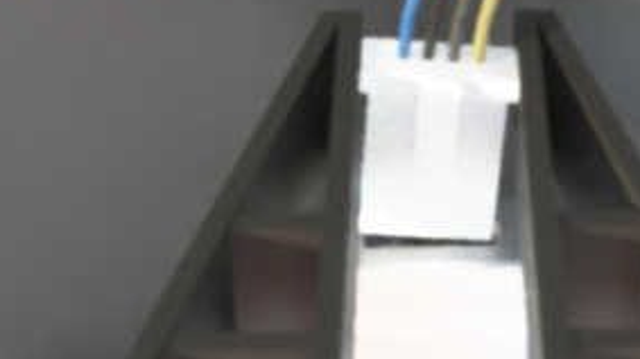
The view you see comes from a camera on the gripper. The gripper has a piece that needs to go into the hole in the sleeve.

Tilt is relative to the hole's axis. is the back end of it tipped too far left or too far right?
right
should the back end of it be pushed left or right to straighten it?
left
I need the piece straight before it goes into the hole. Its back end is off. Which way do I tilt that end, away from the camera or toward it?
Toward the camera.
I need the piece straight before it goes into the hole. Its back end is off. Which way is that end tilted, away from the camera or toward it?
Away from the camera.
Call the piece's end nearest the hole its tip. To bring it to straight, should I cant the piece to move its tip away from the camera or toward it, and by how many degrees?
Tip away from the camera, 2°
